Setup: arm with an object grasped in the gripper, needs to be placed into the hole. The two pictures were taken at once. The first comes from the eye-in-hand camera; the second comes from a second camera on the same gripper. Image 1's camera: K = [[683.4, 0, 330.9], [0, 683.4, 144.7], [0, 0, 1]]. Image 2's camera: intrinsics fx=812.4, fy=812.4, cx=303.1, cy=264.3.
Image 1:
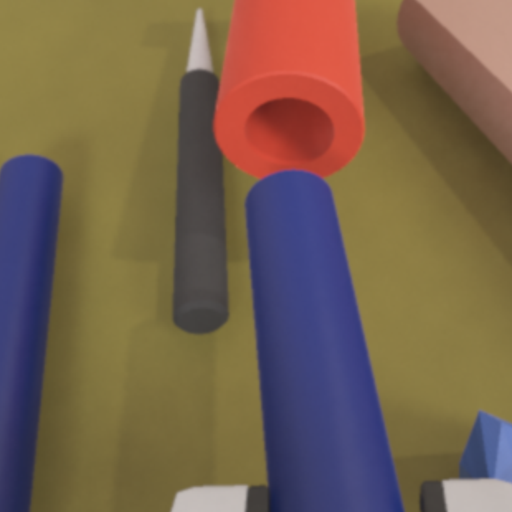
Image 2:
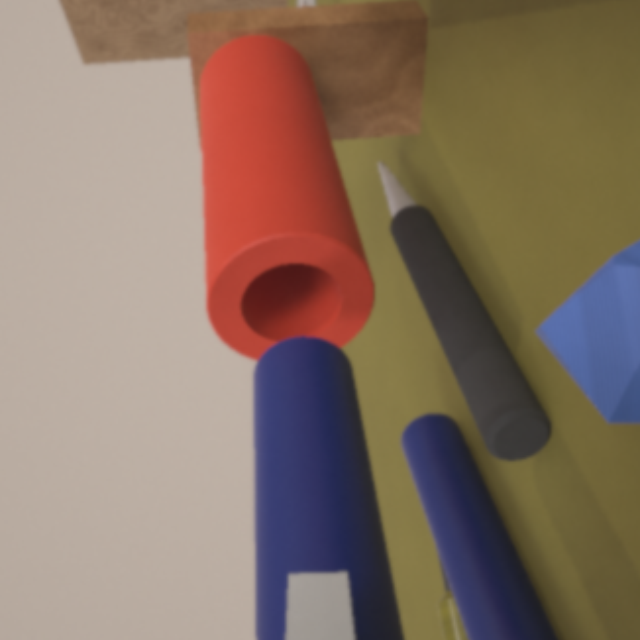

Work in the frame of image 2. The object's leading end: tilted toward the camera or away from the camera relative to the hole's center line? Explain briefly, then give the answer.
Leading end at [302, 373]
30 mm back along its center line: [320, 545]
If it were straight, that would be at [334, 569]
The difference has a component of 23.5 px toward the camera
At about 5.47 px/mm, that's 23.5 / 5.47 = 4.3 mm
Its back end leans asin(4.3 / 30) = 8° that way, so its leading end points away from the camera
So: away
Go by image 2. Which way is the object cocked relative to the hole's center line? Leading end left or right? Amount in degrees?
right, 2 deg
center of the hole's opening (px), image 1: [289, 132]
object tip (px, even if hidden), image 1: [288, 198]
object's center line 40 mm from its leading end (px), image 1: [326, 448]
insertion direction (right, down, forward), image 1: [-0.02, -0.68, 0.74]
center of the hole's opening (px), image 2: [291, 304]
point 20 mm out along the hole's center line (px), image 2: [307, 399]
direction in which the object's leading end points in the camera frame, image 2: [-0.06, -0.48, 0.87]
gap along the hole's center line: 15.3 mm
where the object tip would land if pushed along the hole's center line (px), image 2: [291, 302]
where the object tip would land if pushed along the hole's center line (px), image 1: [291, 132]
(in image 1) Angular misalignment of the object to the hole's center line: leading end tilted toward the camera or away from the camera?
away
